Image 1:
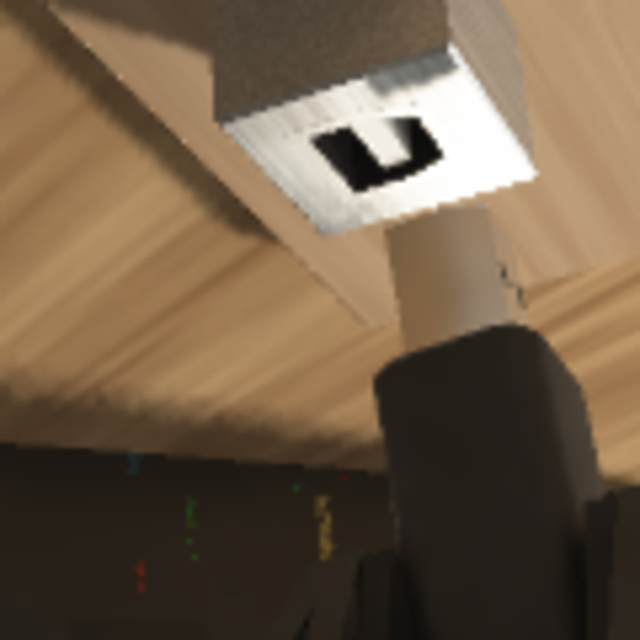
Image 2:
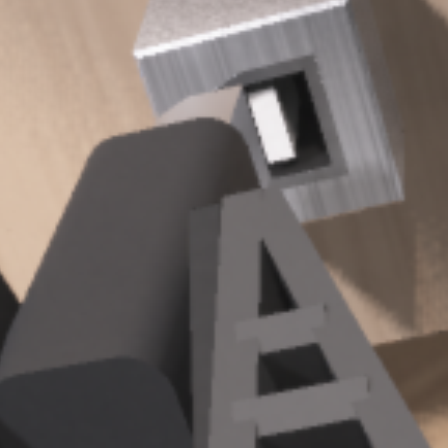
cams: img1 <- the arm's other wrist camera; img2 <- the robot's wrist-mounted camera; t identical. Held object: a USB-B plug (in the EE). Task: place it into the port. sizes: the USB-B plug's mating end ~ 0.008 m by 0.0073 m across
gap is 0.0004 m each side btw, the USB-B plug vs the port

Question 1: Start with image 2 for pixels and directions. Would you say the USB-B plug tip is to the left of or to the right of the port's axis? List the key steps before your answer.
Tip at x=211, y=139, port at x=270, y=129
Gap along the axis ≈ 6.6 mm
Pushed straight in, it lands at x=218, y=104
Its miss has a component of 55.3 px to the left
Scale that way ≈ 12.33 px/mm
Offset = 55.3 / 12.33 = 4.5 mm
Final answer: left
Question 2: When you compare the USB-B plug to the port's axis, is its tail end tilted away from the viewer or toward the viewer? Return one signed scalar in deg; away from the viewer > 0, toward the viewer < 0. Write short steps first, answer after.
Tip at x=211, y=139
30 mm back along its center line: x=142, y=349
If it were straight, that would be at x=171, y=343
The difference has a component of 10.8 px away from the viewer
At about 13.18 px/mm, that's 10.8 / 13.18 = 0.8 mm
Its tail end leans asin(0.8 / 30) = 2° that way, so its tip points toward the viewer
Final answer: 2
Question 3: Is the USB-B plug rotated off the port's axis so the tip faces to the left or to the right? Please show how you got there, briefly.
Tip at x=211, y=139
30 mm back along its center line: x=142, y=349
If it were straight, that would be at x=171, y=343
The difference has a component of 28.3 px to the left
At about 15.81 px/mm, that's 28.3 / 15.81 = 1.8 mm
Its tail end leans asin(1.8 / 30) = 3° that way, so its tip points to the right
Final answer: right
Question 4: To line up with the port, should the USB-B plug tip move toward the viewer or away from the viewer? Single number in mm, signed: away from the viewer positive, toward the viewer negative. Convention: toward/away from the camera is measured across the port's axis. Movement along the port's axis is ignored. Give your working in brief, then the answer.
Image 2: tip at x=211, y=139, port at x=270, y=129
Image 1: tip at x=451, y=235, port at x=382, y=151
Let g be the gap along the axis, d the offset away from image 2's camera, and s the offset to the right in image 2
s ≈ -4.5 mm
In image 2 it looks 1.3 mm out along the axis: 0.43 g + 0.9 d + 0.03 s = 1.3
In image 1 it looks 6.6 mm out along the axis: 0.83 g - 0.56 d - 0.05 s = 6.6
Solving: g = 6.6 mm, d = -1.6 mm
Final answer: 1.6
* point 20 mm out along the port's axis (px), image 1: x=406, y=396
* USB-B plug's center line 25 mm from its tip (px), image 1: x=513, y=554
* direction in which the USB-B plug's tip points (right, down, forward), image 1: [-0.18, -0.94, 0.30]
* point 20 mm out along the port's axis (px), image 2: x=254, y=248
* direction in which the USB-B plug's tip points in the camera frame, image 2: [0.18, -0.55, 0.82]
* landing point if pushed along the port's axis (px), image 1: x=442, y=159
